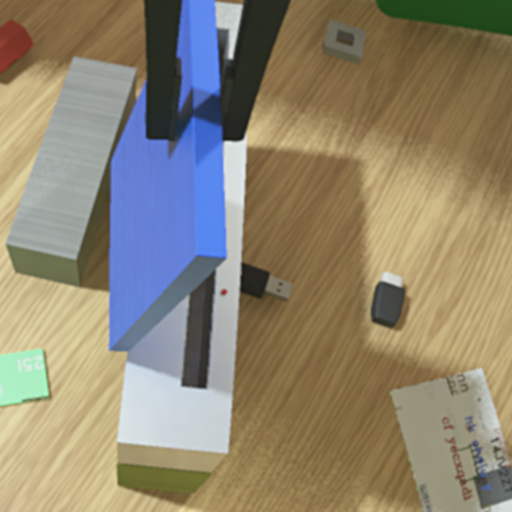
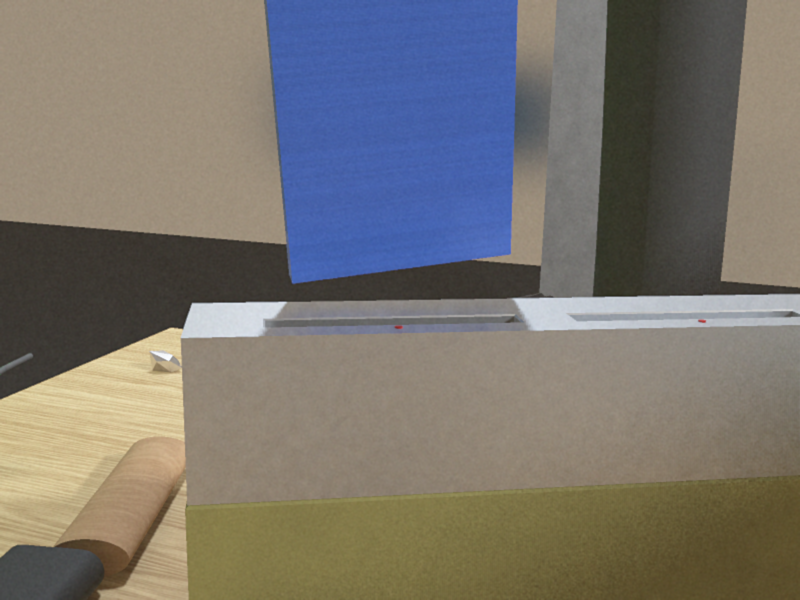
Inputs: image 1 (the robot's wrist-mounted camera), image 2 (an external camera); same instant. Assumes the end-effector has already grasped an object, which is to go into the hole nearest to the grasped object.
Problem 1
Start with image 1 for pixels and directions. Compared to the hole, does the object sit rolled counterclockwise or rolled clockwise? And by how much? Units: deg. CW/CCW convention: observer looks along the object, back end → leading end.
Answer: counterclockwise, 6°

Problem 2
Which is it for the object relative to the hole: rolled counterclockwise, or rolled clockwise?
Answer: counterclockwise

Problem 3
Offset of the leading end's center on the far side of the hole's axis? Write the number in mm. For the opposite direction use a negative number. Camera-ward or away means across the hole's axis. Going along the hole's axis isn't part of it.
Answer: +5.2

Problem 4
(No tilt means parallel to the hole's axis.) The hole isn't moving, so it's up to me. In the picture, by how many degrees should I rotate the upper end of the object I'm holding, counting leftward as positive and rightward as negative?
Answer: 12°

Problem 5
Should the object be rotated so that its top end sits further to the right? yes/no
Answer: no

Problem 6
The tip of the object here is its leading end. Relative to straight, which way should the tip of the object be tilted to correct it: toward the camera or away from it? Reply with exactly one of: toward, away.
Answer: toward

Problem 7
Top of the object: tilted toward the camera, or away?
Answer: Toward

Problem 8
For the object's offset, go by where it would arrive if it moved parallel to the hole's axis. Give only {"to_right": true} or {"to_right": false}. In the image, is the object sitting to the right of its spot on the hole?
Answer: {"to_right": false}

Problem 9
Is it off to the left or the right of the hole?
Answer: left

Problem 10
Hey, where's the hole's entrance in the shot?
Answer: x=202, y=289

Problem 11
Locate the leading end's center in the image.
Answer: x=119, y=252

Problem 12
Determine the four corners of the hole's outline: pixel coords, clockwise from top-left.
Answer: x=197, y=199, x=220, y=202, x=206, y=388, x=181, y=386

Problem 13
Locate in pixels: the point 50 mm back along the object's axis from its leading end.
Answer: x=157, y=189

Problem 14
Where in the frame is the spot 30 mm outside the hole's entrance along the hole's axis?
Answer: x=212, y=250

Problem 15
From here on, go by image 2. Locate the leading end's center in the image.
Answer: x=402, y=264

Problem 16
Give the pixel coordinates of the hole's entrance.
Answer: x=394, y=320

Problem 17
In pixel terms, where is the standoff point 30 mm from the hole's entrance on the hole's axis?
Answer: x=396, y=202

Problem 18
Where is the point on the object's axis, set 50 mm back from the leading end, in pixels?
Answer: x=396, y=87

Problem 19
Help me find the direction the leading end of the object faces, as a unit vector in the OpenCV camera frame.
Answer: [0.03, 0.90, 0.43]

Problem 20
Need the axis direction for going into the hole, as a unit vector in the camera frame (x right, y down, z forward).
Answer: [-0.02, 0.97, 0.23]

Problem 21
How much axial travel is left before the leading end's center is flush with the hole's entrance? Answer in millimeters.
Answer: 9.0 mm

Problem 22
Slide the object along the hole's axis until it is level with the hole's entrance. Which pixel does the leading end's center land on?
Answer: x=401, y=295

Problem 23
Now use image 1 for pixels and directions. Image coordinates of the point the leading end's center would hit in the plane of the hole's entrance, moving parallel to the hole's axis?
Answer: x=119, y=263

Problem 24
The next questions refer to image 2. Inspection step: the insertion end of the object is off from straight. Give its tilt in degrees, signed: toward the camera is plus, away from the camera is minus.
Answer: -12°
